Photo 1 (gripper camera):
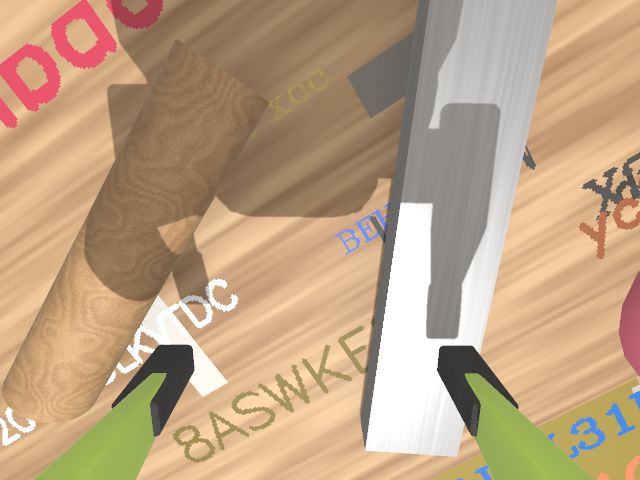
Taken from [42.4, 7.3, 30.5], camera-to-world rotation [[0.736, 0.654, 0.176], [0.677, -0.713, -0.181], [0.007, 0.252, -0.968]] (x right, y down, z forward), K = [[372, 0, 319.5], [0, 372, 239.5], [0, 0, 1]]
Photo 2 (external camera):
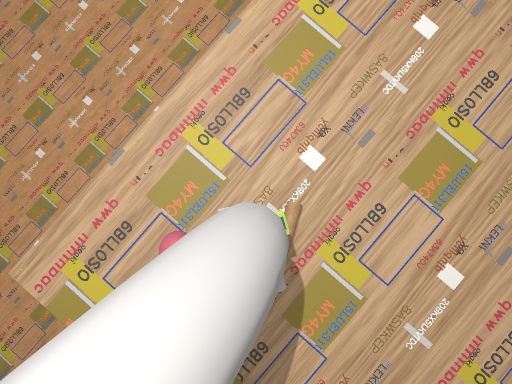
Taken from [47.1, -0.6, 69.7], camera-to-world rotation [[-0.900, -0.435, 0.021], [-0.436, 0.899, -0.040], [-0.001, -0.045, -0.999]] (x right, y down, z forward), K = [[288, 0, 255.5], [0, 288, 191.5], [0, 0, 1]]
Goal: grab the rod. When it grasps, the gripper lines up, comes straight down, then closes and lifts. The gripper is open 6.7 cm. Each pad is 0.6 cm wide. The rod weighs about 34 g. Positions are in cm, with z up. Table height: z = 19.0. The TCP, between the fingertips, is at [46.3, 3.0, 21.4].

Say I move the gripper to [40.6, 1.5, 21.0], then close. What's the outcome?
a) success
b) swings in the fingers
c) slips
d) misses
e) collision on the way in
c

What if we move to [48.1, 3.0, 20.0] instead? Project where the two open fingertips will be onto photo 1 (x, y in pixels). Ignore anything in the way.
[252, 366] and [460, 366]
